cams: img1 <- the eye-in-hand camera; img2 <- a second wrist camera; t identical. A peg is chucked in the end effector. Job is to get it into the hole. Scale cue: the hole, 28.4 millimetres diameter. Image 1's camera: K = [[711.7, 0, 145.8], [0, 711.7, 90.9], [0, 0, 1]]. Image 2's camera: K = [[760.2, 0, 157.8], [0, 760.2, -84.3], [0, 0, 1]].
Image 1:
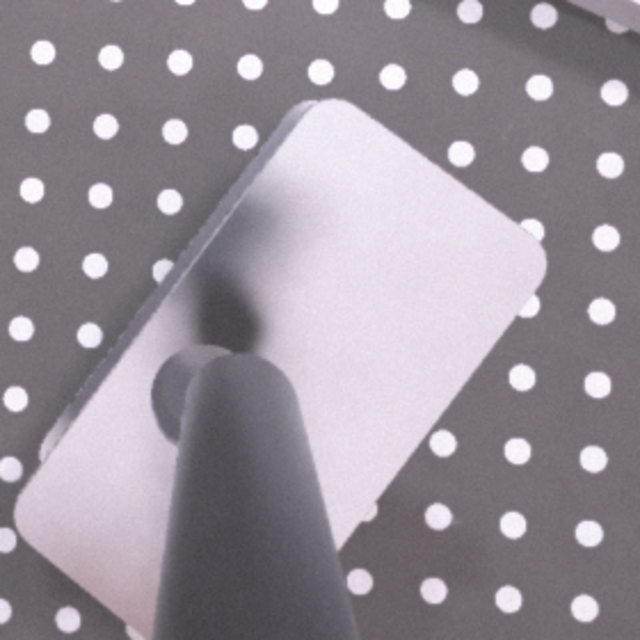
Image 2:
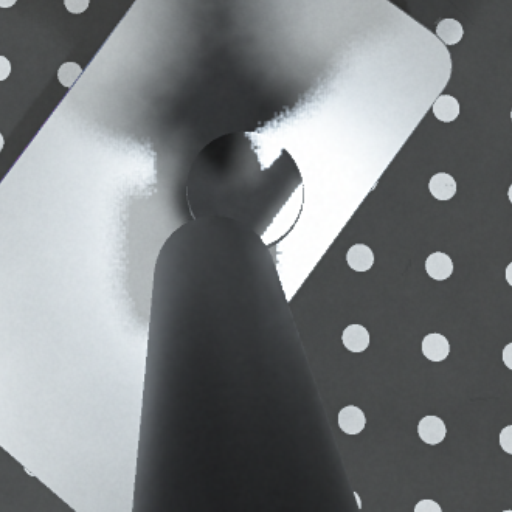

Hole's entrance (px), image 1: x=205, y=400
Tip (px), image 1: x=241, y=410
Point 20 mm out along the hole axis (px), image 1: x=206, y=435
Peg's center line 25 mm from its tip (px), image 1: x=244, y=469
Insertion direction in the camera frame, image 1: [0.07, 0.03, 1.00]
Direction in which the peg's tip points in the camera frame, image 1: [0.11, 0.03, 0.99]
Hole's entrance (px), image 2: x=245, y=191
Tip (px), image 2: x=215, y=279
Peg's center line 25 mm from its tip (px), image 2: x=221, y=335
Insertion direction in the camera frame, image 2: [0.07, 0.10, 0.99]
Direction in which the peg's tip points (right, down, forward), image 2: [0.03, 0.10, 0.99]
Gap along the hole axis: 29.7 mm
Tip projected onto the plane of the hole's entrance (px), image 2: x=214, y=232
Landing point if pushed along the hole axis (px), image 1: x=233, y=362

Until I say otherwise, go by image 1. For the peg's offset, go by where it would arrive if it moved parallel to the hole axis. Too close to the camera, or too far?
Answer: Too close.

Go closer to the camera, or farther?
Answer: Farther.

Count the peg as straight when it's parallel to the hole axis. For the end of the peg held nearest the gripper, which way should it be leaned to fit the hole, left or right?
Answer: right

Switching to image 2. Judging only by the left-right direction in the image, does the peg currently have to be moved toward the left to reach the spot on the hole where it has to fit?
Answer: No

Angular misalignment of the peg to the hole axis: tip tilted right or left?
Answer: Left

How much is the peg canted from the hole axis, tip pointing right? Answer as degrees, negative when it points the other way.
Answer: -2
